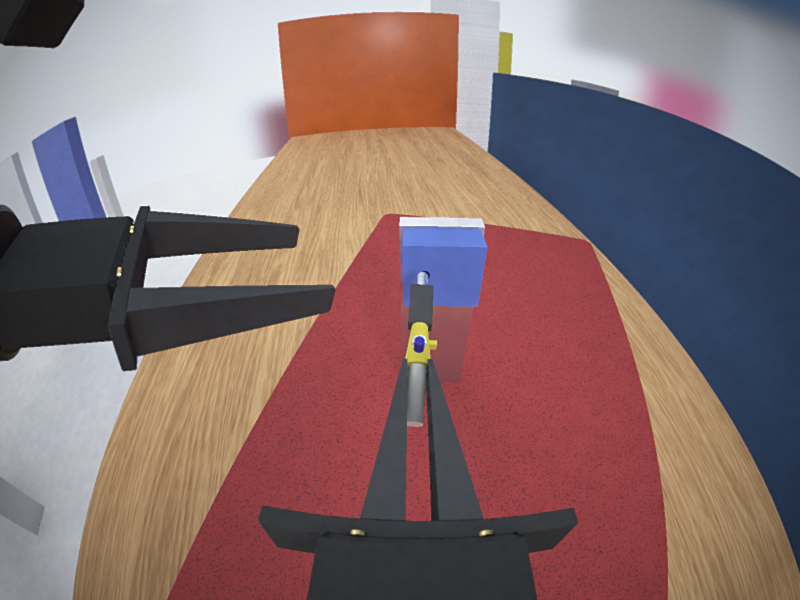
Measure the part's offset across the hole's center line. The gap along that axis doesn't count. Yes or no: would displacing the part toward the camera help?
No

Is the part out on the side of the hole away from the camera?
No

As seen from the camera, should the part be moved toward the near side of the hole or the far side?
far

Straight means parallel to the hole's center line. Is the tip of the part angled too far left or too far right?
Too far right

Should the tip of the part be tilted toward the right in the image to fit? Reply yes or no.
no

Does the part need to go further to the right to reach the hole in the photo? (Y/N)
Y

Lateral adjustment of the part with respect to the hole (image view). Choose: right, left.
Right

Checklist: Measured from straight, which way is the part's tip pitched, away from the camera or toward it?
The tip is pitched 12.2° toward the camera.
